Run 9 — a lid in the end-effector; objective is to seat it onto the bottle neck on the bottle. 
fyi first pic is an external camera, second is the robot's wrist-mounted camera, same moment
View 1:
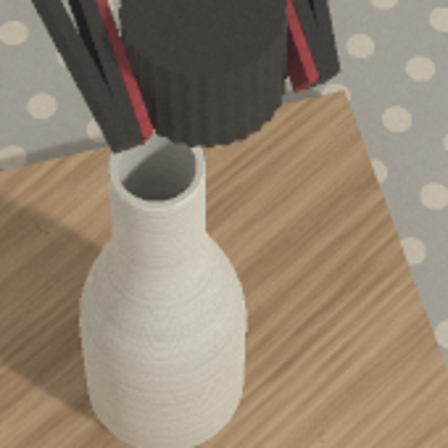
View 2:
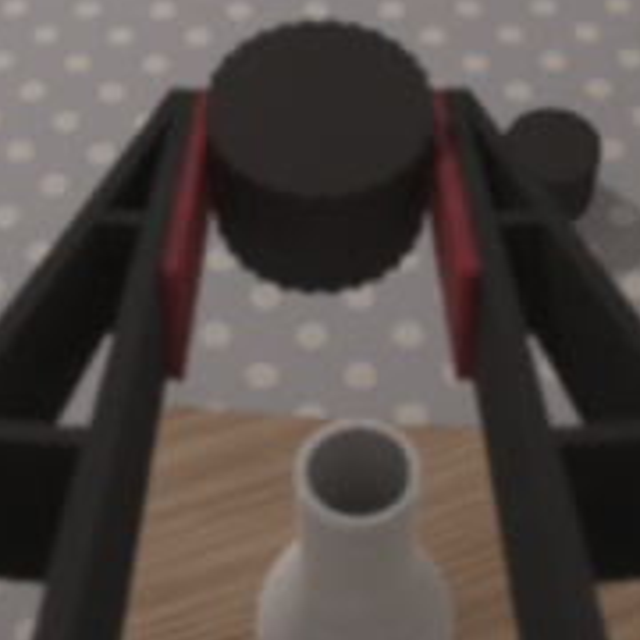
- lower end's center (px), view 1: (206,80)
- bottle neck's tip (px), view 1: (156,166)
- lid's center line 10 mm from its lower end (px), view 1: (203,25)
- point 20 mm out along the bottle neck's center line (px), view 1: (152,79)
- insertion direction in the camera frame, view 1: [-0.02, 0.52, 0.86]
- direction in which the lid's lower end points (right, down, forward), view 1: [0.01, 0.55, 0.83]
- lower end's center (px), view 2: (319,206)
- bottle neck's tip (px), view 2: (358,471)
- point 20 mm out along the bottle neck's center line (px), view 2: (360,364)
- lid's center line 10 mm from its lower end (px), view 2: (319,129)
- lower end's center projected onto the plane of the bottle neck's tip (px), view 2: (323,395)
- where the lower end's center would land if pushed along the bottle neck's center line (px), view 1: (206,216)

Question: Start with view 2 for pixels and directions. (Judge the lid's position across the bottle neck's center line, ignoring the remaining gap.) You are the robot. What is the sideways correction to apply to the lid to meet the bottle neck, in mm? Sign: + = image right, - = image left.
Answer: +3.3 mm

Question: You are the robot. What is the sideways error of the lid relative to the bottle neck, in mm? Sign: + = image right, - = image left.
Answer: -3.3 mm

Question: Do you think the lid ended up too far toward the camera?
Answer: No

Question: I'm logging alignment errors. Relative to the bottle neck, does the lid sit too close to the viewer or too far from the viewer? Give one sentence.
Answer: It sits too far from the viewer.

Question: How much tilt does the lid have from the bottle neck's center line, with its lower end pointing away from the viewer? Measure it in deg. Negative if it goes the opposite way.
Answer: +3

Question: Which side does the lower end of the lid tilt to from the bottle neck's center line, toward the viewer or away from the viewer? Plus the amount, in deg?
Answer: away, 3 degrees
